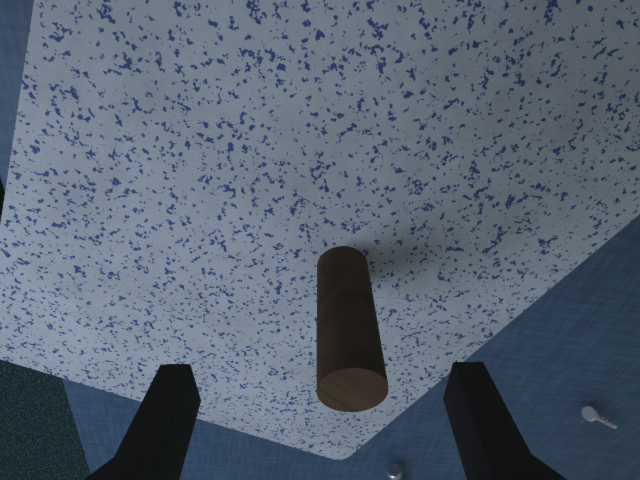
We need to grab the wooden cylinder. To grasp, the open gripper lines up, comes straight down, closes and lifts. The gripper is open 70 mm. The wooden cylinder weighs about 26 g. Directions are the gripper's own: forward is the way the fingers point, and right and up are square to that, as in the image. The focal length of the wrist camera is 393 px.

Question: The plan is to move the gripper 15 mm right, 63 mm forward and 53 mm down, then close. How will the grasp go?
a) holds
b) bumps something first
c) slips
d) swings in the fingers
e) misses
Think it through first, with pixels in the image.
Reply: Open fingertips: [279, 339] and [423, 338]
Their height above the table: 34 mm
Way in: clear.
The fingers overlap it by 42 mm from their tips.
They meet a corner or a slope.
That's too steep for friction to hold.
Answer: c

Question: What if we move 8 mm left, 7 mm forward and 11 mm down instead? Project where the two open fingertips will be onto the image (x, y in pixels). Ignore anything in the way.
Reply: [183, 386] and [408, 384]

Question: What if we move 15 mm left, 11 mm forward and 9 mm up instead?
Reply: [147, 329] and [389, 327]

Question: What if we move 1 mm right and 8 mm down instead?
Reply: [203, 401] and [444, 399]

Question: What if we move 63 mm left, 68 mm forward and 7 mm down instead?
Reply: [94, 260] and [256, 258]

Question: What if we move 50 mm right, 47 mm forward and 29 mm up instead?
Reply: [365, 209] and [574, 207]

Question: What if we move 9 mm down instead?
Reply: [202, 403] and [442, 401]
